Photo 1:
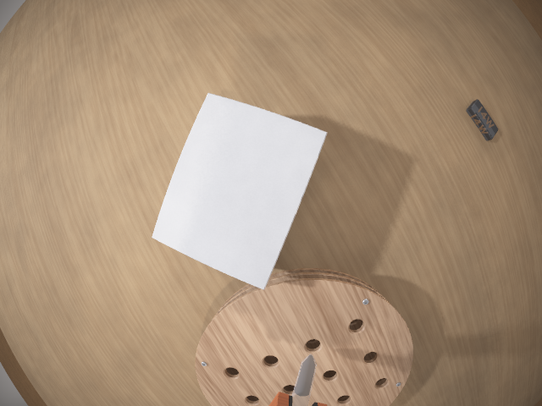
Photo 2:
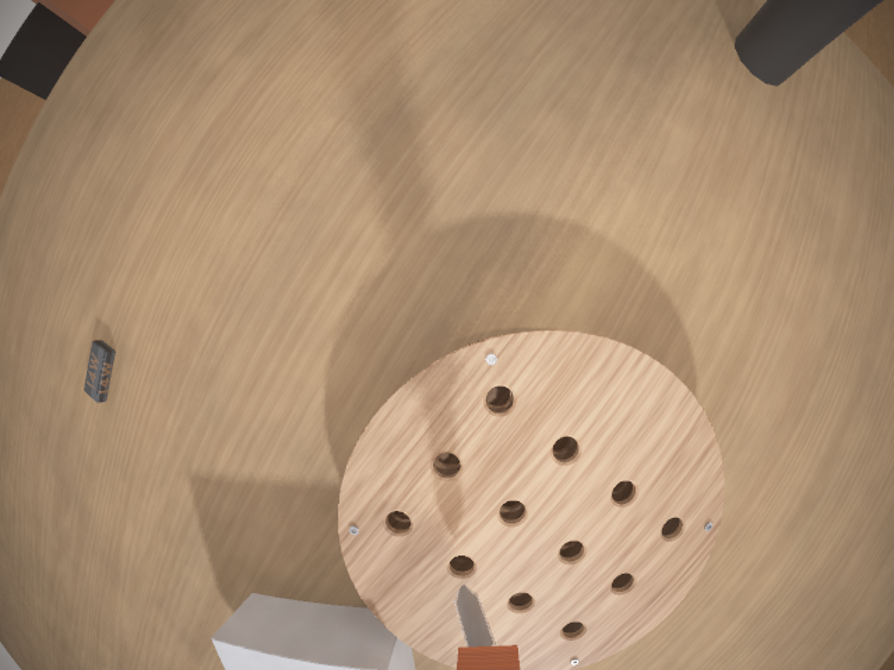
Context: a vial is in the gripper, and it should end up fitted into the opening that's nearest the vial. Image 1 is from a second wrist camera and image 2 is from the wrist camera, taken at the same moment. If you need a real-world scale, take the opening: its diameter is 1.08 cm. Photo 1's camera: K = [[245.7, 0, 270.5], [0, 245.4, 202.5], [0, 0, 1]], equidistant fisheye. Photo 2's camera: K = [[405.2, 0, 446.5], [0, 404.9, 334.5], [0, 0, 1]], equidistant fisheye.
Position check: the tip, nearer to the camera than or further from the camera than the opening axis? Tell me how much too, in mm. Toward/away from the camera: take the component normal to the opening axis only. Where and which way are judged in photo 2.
further, 2.2 mm
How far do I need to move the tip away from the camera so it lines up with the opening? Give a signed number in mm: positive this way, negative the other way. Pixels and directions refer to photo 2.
-2.2
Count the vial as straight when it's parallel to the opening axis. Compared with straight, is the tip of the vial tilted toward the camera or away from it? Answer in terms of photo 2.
The tip is tilted 6° toward the camera.
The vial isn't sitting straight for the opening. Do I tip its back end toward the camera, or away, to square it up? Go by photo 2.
Toward
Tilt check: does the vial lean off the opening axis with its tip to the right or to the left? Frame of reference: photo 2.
left
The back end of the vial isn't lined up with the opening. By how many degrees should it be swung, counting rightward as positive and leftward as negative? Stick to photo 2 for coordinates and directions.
-14°
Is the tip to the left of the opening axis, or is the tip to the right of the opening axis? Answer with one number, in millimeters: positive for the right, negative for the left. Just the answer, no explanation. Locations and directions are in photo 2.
1.0
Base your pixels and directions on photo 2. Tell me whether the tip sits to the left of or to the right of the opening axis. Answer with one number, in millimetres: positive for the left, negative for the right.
-1.0
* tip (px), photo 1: (311, 355)
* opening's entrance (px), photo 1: (313, 346)
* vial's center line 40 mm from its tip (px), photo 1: (299, 401)
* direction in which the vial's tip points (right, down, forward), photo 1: [0.28, -0.16, 0.95]
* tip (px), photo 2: (462, 586)
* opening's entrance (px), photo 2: (461, 567)
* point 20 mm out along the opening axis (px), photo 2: (459, 593)
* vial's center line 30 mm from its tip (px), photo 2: (479, 639)
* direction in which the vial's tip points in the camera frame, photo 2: [-0.16, -0.11, 0.98]
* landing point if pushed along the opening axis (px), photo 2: (463, 571)
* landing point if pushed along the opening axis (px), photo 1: (310, 346)
